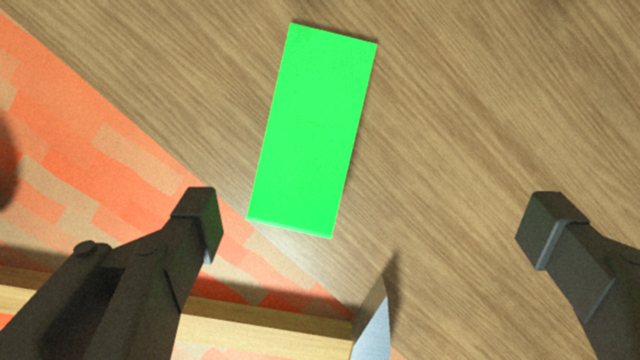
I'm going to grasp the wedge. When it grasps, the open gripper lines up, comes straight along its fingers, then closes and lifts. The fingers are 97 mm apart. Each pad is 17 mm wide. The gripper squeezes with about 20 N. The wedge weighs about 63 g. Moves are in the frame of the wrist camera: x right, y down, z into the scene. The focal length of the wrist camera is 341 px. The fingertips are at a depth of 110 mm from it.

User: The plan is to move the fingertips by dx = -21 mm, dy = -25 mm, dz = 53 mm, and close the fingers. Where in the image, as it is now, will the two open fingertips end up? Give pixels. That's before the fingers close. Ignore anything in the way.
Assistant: (209, 148) and (412, 150)

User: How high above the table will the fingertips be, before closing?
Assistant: 28 mm

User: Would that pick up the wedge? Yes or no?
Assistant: No
